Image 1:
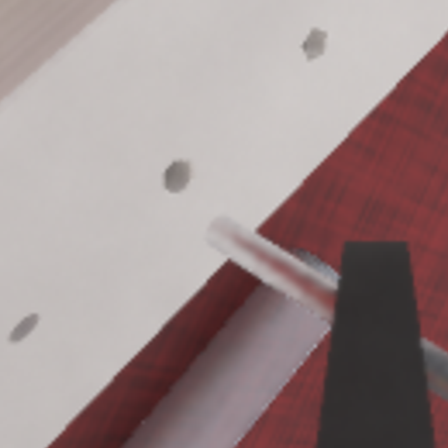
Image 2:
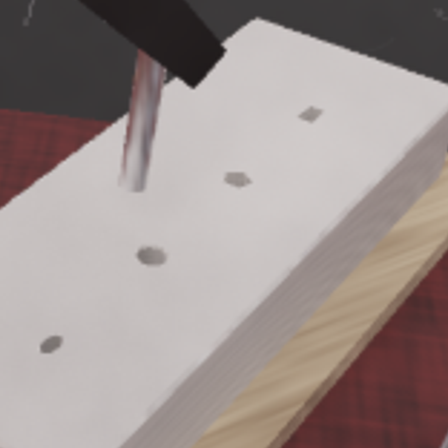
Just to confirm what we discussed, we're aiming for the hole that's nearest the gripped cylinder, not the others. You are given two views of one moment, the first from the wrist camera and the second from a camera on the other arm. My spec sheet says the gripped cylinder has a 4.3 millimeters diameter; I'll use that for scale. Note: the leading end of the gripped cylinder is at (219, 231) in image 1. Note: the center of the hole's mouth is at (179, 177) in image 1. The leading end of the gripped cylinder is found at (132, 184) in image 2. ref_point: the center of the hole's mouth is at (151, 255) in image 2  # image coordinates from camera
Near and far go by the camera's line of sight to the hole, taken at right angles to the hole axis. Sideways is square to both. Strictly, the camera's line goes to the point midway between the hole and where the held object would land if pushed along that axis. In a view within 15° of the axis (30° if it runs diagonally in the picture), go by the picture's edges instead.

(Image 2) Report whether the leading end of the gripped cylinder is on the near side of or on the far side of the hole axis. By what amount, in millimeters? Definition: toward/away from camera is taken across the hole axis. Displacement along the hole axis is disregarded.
near side, 3 mm
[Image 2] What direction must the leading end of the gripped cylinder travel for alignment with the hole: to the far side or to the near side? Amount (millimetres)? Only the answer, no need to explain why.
far side, 3 mm
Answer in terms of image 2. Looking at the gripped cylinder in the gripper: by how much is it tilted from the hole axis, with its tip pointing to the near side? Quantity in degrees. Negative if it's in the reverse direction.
-2
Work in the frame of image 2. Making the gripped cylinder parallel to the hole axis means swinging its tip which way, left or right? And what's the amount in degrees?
right, 1°
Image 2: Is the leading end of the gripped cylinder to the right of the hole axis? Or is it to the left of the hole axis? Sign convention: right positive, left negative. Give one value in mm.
-4
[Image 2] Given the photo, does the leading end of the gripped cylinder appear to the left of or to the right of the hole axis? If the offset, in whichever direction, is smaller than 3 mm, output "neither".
left
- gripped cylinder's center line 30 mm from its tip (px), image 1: (395, 343)
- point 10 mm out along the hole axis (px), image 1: (226, 204)
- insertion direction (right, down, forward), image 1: [-0.72, -0.36, 0.59]
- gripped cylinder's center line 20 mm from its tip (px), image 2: (150, 71)
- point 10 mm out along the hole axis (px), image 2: (159, 204)
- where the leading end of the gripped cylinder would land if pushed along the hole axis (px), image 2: (122, 262)
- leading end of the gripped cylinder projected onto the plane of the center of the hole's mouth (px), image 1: (146, 187)
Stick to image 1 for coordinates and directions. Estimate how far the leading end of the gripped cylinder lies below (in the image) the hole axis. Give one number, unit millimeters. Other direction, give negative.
3
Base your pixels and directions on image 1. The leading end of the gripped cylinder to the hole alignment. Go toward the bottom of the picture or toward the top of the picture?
up
